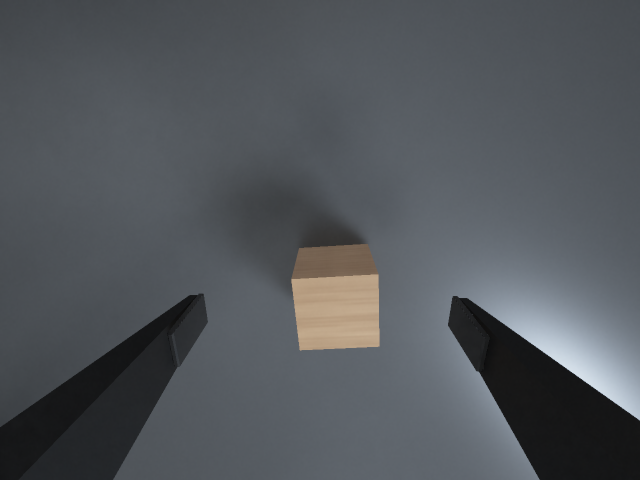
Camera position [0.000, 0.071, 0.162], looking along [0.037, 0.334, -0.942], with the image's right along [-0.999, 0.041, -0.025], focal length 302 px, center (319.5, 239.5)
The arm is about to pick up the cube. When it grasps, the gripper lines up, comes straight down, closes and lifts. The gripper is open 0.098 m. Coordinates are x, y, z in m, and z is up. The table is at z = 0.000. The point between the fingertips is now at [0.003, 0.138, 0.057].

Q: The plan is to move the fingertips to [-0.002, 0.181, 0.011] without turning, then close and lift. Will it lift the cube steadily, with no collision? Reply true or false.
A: false

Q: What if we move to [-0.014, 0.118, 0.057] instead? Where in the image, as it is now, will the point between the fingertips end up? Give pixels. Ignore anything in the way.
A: [369, 264]

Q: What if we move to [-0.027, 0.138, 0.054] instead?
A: [400, 303]
